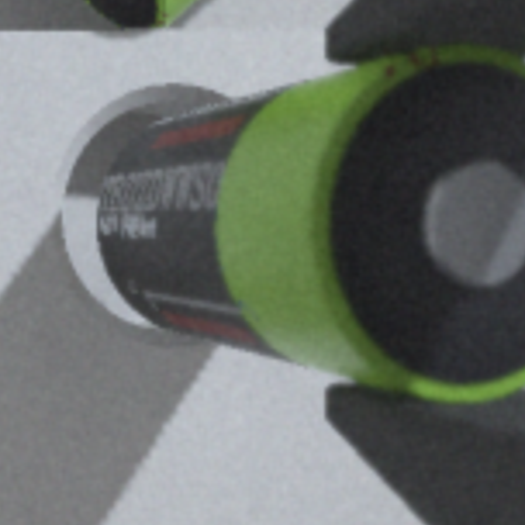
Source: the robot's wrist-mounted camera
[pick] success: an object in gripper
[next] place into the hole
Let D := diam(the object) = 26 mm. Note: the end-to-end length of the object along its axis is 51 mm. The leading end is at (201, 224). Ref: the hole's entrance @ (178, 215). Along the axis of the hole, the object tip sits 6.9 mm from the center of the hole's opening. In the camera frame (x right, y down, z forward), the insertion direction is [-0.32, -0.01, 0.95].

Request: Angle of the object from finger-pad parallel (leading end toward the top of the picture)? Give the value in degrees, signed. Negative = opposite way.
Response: 0
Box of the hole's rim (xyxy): [67, 100, 282, 331]
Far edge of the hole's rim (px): (283, 214)
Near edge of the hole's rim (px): (67, 217)
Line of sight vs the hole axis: 22 deg
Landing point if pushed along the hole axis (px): (179, 224)
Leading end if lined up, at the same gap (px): (200, 215)
